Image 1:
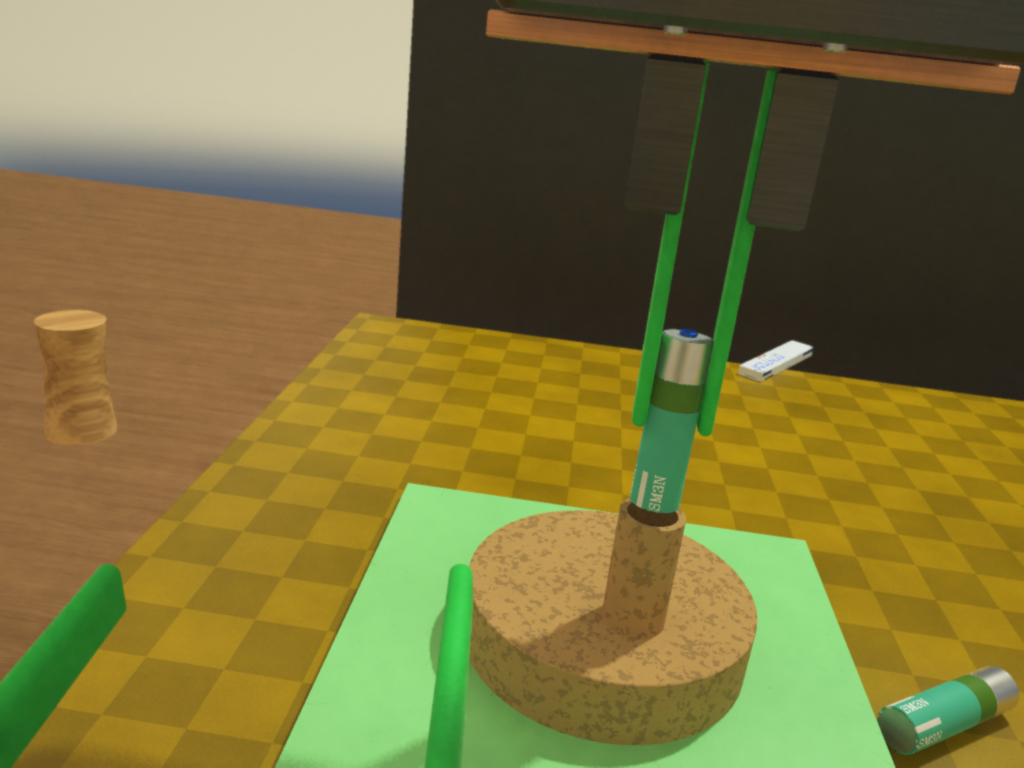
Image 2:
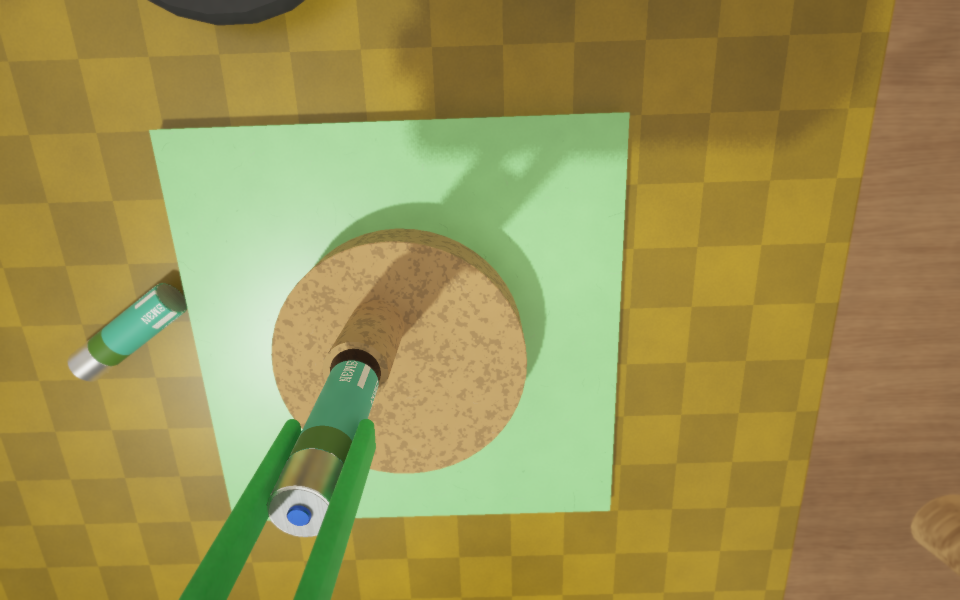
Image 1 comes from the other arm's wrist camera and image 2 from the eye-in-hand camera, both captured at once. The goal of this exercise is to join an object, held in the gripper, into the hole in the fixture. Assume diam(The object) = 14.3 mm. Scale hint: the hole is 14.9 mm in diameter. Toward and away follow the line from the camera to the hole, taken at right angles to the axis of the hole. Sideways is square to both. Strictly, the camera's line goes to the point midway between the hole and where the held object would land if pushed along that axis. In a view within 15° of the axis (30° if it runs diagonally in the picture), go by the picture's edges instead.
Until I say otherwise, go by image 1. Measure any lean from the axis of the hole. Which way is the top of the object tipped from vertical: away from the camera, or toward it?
away
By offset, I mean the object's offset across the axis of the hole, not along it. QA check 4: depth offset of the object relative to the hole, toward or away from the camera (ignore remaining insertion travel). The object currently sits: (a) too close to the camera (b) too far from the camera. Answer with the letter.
b
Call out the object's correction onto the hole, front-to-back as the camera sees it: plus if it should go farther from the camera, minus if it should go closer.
-1.7 mm
